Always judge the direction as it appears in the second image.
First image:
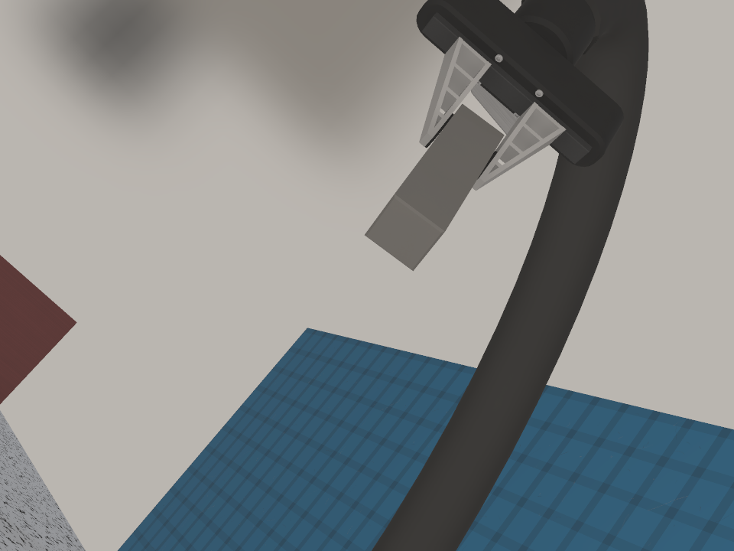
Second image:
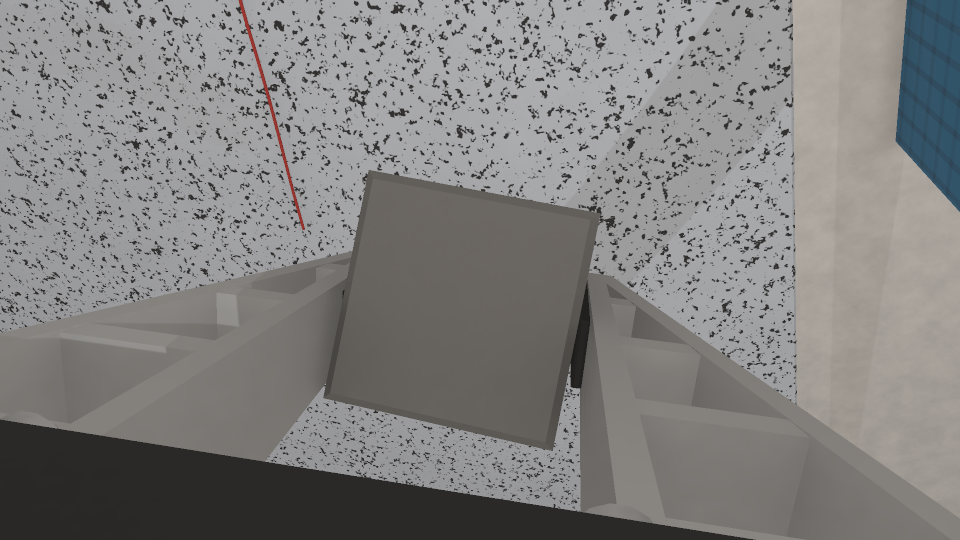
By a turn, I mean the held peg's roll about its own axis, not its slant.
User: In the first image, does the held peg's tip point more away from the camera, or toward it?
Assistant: Toward
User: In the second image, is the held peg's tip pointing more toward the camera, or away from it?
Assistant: Away
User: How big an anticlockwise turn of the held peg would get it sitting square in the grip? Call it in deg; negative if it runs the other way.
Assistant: 5
